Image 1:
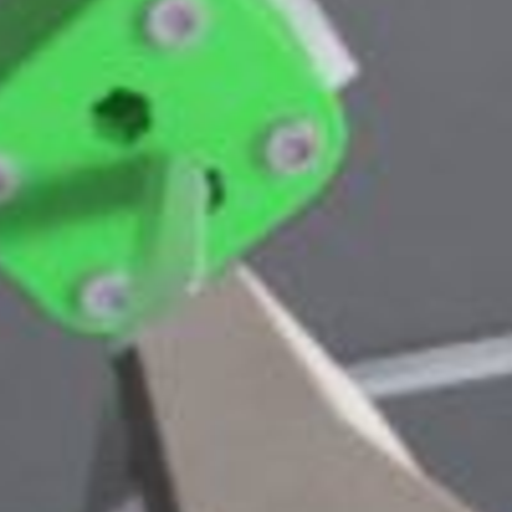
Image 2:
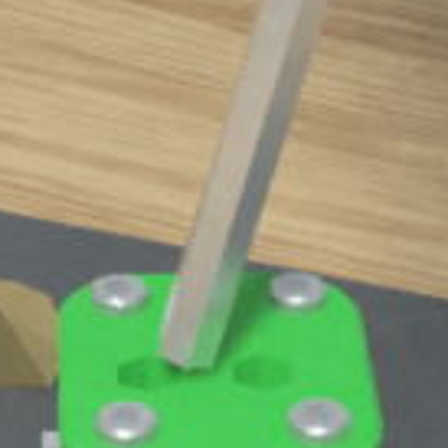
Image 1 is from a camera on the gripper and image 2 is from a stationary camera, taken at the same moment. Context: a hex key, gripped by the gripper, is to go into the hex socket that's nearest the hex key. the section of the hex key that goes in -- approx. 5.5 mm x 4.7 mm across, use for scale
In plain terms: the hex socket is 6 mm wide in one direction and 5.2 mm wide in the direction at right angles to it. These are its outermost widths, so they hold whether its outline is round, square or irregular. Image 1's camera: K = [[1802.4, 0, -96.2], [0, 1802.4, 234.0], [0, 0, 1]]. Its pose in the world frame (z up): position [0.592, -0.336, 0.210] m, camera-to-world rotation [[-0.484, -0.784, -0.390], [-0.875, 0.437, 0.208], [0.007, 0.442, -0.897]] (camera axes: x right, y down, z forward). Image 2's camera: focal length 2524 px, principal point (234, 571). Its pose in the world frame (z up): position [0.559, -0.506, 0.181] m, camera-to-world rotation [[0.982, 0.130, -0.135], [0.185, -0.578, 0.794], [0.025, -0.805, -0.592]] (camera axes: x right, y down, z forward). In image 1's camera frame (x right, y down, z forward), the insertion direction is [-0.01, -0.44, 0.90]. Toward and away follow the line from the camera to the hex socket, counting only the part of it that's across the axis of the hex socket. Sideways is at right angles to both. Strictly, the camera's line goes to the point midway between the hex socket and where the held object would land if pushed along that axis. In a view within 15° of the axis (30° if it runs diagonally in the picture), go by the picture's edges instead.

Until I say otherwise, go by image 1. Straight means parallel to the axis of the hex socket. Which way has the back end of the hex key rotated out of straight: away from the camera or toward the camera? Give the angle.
Toward the camera, 13.2°
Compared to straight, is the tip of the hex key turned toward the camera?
No
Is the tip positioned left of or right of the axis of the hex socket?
Left
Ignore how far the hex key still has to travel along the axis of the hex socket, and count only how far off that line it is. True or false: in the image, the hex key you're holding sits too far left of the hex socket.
True
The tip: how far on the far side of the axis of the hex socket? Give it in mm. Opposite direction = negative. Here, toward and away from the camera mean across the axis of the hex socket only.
-2.9
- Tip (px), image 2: (183, 356)
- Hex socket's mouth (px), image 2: (147, 373)
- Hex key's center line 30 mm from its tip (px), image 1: (165, 279)
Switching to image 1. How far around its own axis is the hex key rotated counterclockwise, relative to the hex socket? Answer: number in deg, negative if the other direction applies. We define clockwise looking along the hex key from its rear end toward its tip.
-1.1
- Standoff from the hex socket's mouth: 1.8 mm
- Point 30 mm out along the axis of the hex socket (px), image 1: (257, 365)
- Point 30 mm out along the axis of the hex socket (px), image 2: (149, 47)
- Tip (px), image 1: (177, 176)
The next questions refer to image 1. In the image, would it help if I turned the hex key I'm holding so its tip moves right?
No
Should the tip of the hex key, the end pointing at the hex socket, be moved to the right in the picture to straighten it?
No
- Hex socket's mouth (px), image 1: (194, 192)
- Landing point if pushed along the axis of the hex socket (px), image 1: (174, 168)
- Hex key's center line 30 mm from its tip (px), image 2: (283, 35)
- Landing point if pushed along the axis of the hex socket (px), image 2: (183, 374)
